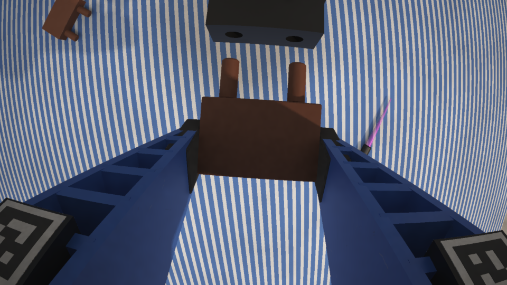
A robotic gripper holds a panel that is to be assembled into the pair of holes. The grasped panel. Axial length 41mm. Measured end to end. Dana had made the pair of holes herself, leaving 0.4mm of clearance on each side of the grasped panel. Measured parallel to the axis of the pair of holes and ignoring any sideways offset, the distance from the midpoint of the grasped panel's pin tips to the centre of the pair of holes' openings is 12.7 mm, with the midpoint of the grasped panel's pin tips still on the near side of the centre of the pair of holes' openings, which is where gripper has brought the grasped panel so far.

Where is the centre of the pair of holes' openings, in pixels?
(264, 36)

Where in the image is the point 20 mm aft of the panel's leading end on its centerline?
(260, 117)

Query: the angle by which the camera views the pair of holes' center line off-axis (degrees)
69

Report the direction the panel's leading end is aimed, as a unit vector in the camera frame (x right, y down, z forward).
[0.06, -1.00, -0.03]

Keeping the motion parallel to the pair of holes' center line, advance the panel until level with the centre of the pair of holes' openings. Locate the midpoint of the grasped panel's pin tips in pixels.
(266, 29)

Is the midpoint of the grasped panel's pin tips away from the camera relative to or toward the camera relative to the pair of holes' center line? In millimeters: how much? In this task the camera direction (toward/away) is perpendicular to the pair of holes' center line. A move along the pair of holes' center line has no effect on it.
7.9 mm toward

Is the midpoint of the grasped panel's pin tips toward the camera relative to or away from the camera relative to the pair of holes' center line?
toward

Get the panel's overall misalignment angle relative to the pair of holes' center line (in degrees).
1
